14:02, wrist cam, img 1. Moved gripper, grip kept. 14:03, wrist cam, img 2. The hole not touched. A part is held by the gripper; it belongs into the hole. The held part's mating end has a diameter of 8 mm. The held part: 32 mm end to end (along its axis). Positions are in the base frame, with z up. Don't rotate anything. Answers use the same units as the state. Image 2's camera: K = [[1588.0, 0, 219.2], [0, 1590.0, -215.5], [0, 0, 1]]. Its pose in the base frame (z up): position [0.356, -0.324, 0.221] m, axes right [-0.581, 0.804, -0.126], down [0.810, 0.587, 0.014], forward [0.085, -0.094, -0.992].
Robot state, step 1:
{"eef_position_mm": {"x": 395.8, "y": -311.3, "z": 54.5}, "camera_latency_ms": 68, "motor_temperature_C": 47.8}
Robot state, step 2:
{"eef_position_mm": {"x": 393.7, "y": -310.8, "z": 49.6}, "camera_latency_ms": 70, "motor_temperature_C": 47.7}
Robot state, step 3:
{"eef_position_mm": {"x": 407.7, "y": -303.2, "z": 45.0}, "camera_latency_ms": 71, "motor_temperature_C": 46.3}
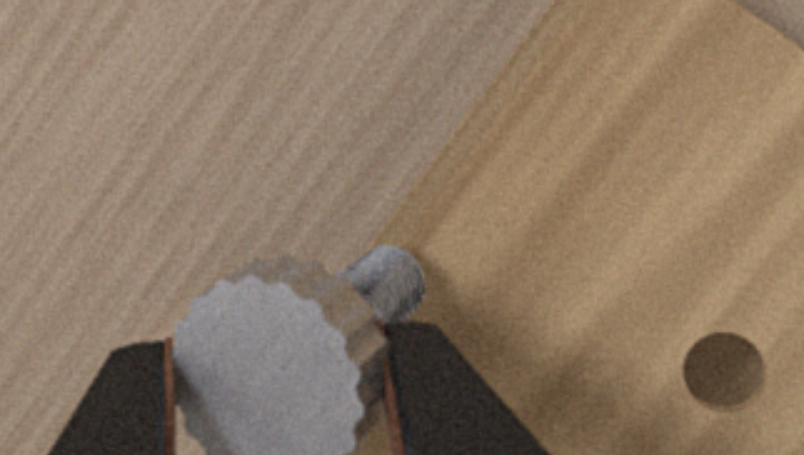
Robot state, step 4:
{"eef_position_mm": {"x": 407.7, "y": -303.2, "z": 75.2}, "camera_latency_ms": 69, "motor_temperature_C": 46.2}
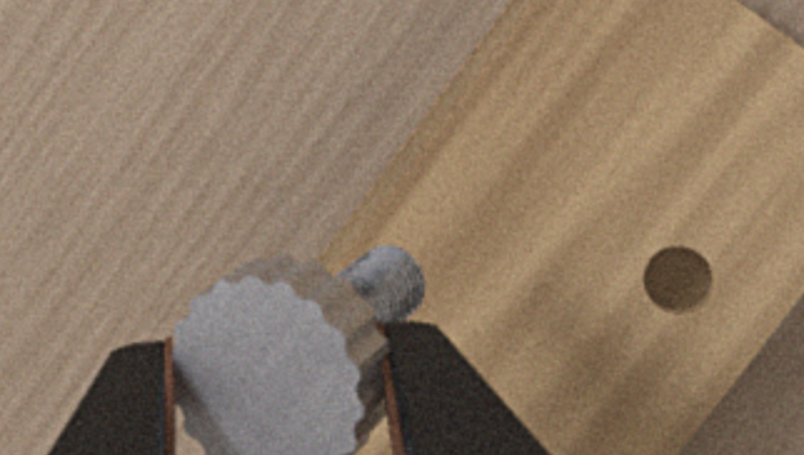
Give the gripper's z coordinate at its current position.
75.2 mm
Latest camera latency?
69 ms
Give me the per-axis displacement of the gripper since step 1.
{"x": 11.9, "y": 8.1, "z": 20.7}
